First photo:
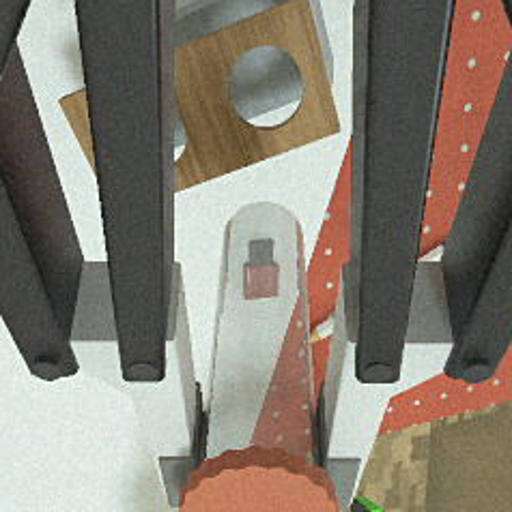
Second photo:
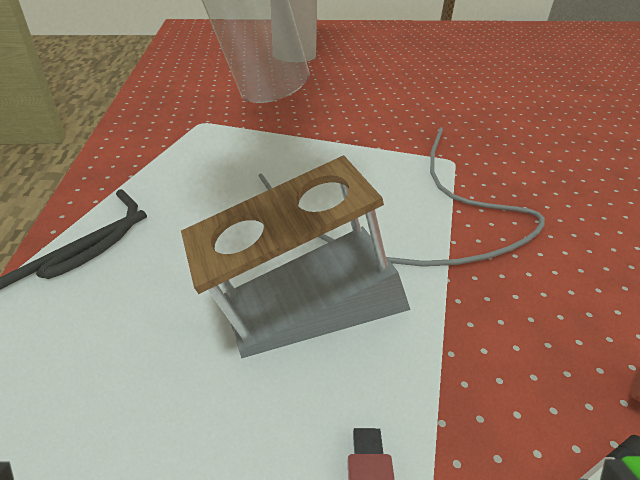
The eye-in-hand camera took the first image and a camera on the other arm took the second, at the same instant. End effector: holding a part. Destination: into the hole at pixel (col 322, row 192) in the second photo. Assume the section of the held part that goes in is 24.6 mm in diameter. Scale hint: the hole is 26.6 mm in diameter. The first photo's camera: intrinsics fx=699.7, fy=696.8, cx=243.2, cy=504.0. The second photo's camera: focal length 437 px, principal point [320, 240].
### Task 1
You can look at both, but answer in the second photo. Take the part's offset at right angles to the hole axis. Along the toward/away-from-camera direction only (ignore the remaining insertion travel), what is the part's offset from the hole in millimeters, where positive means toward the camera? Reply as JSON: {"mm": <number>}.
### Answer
{"mm": 22.3}
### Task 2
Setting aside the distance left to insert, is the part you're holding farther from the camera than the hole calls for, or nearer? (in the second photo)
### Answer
Nearer
